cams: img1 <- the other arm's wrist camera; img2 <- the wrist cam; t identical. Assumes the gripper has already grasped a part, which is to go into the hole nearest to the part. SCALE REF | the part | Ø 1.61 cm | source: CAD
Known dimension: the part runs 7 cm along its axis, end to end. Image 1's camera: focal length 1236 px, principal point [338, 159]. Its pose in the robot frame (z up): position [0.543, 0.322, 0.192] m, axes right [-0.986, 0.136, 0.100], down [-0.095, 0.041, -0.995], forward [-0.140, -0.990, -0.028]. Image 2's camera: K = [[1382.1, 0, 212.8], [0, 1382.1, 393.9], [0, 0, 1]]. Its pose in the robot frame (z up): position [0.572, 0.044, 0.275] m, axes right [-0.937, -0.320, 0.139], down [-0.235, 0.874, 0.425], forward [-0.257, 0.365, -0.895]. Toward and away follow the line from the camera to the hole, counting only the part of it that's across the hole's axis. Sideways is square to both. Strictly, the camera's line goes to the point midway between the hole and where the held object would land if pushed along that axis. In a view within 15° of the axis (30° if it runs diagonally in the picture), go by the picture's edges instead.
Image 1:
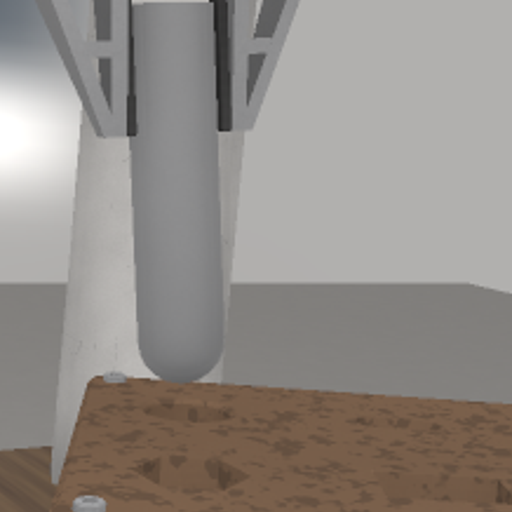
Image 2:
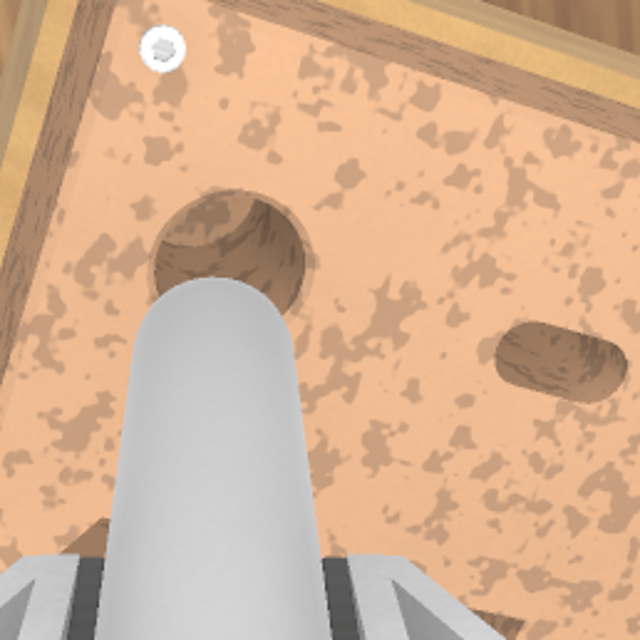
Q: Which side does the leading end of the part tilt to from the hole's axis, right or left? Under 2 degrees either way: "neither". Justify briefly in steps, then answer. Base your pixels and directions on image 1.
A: Leading end at [183, 381]
50 mm back along its center line: [172, 113]
If it were straight, that would be at [209, 114]
The difference has a component of 35.8 px left
At about 5.46 px/mm, that's 35.8 / 5.46 = 6.6 mm
Its back end leans asin(6.6 / 50) = 8° that way, so its leading end points right
Answer: right

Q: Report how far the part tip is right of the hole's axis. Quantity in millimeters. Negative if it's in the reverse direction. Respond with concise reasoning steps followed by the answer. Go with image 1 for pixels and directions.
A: Leading end at [183, 381], hole at [187, 409]
Gap along the axis ≈ 6.4 mm
Pushed straight in, it lands at [179, 415]
Its miss has a component of 7.5 px left
Scale that way ≈ 5.32 px/mm
Offset = 7.5 / 5.32 = 1.4 mm
Answer: -1.4

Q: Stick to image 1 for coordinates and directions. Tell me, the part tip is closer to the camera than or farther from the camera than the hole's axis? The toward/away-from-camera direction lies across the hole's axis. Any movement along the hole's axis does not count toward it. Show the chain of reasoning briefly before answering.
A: Image 1: leading end at [183, 381], hole at [187, 409]
Image 2: leading end at [213, 327], hole at [231, 272]
Let g be the gap along the axis, d the offset away from image 1's camera, and s the offset to the right in image 1
s ≈ -1.4 mm
In image 1 it looks 5.2 mm out along the axis: 0.97 g + 0.23 d = 5.2
In image 2 it looks 4.5 mm out along the axis: 0.38 g - 0.67 d + 0.64 s = 4.5
Solving: g = 6.4 mm, d = -4.4 mm
Answer: closer

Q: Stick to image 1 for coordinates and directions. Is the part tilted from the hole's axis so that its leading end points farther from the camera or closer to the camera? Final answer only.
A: farther

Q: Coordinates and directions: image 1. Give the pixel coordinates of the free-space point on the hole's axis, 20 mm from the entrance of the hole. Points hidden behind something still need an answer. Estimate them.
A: [197, 305]

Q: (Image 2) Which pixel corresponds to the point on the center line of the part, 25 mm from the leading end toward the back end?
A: [213, 434]

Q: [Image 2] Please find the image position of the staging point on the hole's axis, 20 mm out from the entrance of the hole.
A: [263, 344]

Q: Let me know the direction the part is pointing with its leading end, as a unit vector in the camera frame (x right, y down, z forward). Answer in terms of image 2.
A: [0.00, -0.43, 0.90]

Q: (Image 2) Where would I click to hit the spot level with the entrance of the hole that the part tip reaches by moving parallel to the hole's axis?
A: [205, 305]

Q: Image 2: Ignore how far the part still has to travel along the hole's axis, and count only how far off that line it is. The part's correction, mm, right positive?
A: 4.0 mm

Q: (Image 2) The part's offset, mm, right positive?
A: -4.0 mm

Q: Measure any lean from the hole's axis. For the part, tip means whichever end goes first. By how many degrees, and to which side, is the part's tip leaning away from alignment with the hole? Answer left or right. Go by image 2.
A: 7 degrees, right

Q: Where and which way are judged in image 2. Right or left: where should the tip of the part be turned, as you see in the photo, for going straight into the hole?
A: left
